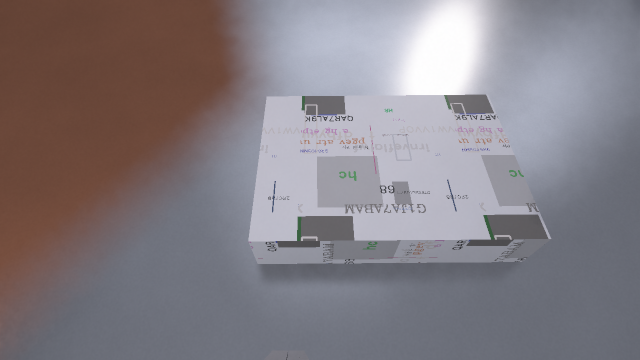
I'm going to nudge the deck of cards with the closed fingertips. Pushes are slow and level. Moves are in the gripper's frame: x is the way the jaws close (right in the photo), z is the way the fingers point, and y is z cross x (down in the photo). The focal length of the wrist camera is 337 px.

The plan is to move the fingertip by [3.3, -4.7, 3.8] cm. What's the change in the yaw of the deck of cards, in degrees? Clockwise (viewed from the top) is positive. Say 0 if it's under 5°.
0
